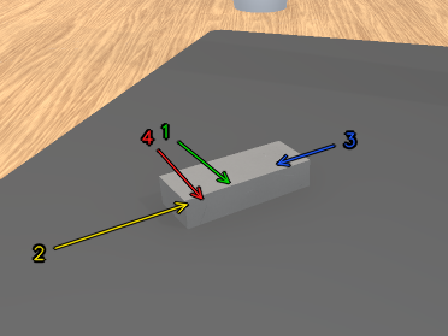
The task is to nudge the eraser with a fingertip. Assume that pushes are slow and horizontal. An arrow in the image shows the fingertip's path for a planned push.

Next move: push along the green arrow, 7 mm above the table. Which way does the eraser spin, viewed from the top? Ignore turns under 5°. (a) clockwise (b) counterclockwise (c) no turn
b
